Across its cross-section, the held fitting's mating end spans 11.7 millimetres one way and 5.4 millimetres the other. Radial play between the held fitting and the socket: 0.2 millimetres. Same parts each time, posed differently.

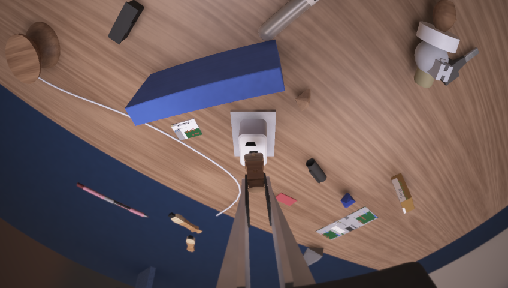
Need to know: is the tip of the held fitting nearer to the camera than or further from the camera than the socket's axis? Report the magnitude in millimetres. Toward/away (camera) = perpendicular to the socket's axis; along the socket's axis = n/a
0 mm
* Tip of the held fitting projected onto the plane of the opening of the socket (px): (253, 144)

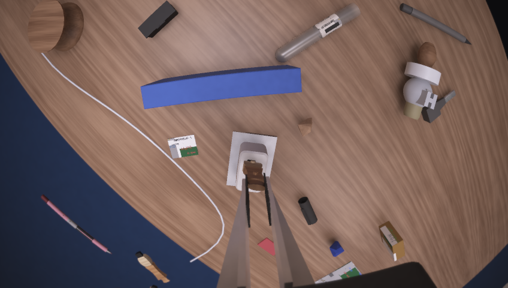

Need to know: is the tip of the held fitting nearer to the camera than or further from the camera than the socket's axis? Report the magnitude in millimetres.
0 mm

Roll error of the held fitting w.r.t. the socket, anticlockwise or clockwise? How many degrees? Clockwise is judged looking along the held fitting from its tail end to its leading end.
Clockwise, 1.9 degrees
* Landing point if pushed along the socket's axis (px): (251, 162)
